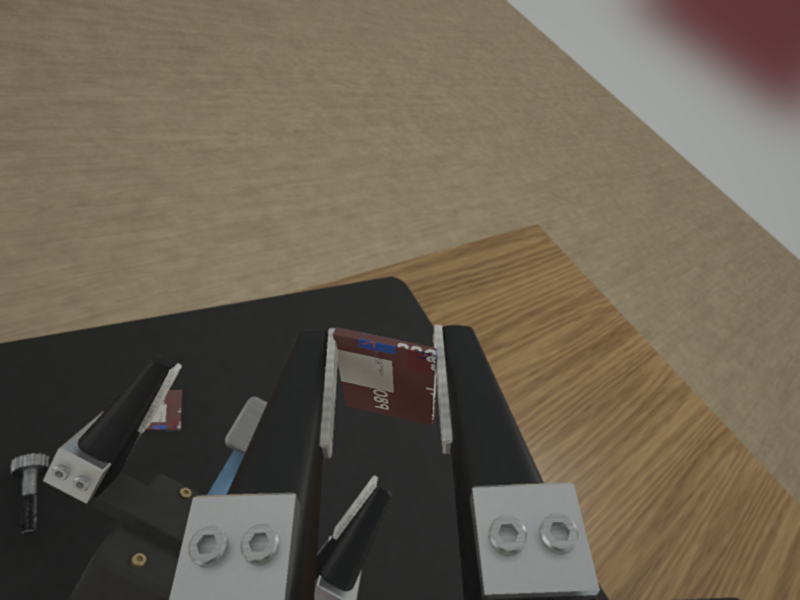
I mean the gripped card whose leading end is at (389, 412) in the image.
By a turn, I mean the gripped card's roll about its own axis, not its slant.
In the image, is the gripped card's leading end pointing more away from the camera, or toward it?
Away
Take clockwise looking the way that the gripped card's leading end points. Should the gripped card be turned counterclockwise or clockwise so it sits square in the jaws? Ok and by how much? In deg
17 degrees counterclockwise
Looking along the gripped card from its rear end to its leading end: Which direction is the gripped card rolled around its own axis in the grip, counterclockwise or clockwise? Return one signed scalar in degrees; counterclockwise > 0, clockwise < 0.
-17
